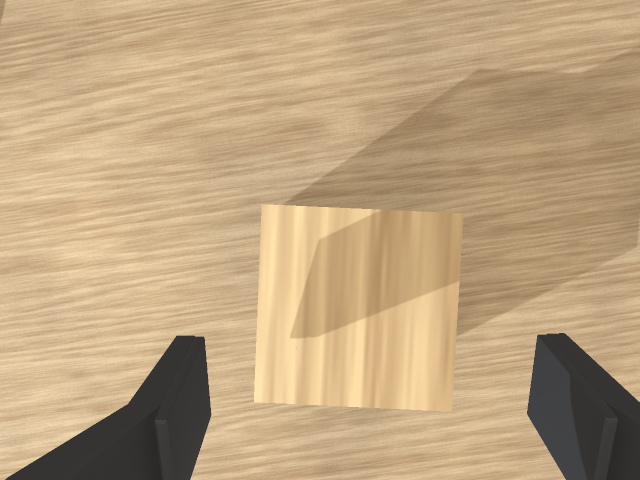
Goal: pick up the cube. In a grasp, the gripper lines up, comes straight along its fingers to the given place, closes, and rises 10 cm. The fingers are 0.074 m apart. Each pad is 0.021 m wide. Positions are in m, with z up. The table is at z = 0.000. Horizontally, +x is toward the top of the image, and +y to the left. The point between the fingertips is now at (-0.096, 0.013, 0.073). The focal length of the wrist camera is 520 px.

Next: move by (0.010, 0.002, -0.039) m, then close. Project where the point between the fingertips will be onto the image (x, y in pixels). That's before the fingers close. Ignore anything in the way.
(352, 302)

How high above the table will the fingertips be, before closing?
0.035 m

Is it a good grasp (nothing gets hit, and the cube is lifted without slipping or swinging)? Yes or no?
Yes

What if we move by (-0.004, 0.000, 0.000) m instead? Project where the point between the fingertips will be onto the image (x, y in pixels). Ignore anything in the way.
(369, 393)

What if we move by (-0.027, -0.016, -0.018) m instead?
(423, 453)
